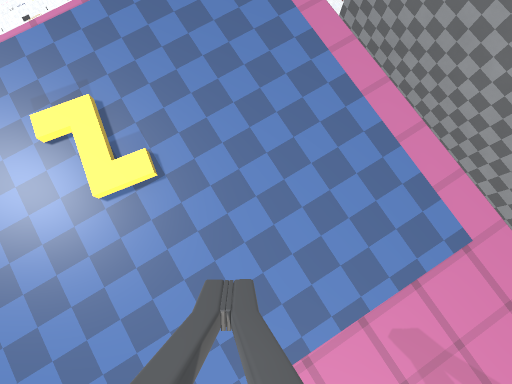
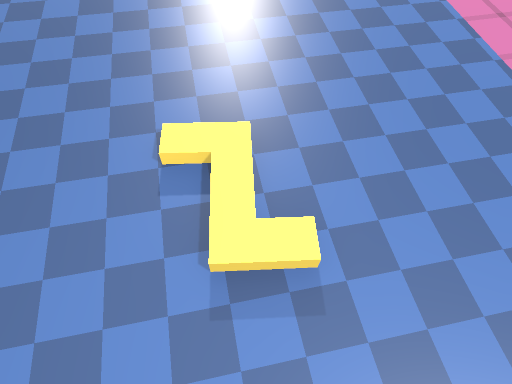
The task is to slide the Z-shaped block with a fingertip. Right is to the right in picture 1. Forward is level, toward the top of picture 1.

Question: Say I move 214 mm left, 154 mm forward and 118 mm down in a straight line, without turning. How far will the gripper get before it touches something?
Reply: All the way
